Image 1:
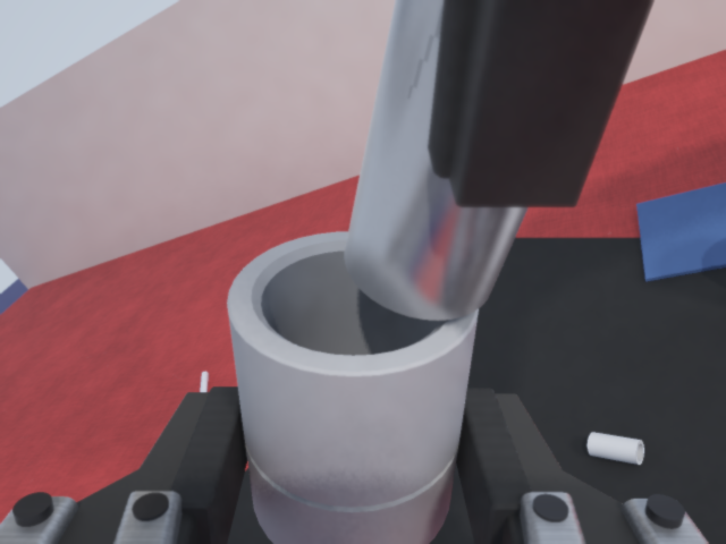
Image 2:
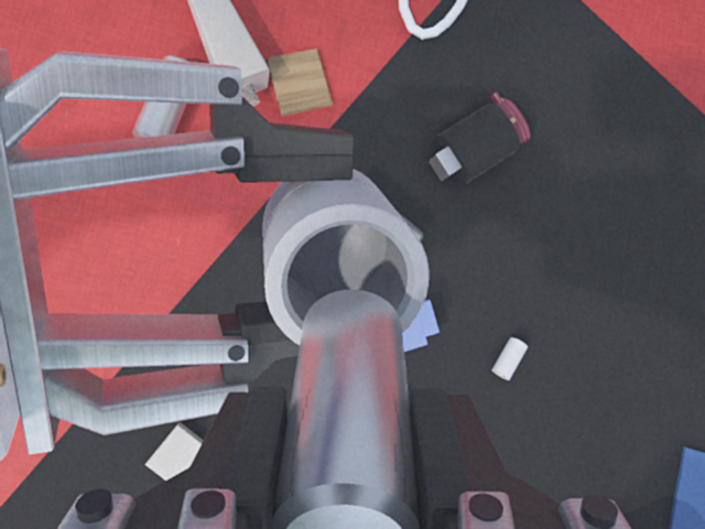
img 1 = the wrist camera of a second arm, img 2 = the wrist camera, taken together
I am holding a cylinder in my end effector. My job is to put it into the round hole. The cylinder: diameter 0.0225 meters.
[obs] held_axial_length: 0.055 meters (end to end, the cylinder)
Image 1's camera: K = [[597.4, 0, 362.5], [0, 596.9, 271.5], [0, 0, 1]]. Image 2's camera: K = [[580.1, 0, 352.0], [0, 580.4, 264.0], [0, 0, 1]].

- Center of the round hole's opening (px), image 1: [353, 289]
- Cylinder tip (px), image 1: [415, 274]
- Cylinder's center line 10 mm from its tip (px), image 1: [432, 222]
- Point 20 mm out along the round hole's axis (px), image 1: [354, 165]
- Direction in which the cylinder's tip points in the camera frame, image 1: [-0.17, 0.73, 0.66]
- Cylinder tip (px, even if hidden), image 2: [352, 326]
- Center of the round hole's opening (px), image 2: [349, 285]
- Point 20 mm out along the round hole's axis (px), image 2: [364, 325]
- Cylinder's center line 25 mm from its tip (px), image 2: [349, 403]
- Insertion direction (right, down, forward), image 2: [-0.16, -0.36, 0.92]
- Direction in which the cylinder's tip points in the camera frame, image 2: [0.02, -0.50, 0.87]
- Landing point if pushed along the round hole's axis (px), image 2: [351, 321]
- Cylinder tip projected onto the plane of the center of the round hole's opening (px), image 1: [414, 286]

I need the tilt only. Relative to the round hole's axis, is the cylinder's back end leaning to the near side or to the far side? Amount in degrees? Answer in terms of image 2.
5° to the far side

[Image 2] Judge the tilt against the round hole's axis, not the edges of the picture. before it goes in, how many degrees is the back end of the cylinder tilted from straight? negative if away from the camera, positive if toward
-5°

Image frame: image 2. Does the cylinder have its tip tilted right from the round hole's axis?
Yes

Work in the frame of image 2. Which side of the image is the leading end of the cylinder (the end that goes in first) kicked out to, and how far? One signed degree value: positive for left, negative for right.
-12°

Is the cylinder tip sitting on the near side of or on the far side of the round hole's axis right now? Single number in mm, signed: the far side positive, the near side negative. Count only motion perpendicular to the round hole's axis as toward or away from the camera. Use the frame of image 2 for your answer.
9

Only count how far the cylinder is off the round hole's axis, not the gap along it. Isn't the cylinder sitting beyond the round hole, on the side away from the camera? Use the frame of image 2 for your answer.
Yes

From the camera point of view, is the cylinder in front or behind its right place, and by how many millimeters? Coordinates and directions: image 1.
Behind, 1 mm

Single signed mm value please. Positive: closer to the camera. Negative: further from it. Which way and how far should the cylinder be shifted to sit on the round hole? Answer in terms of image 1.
1
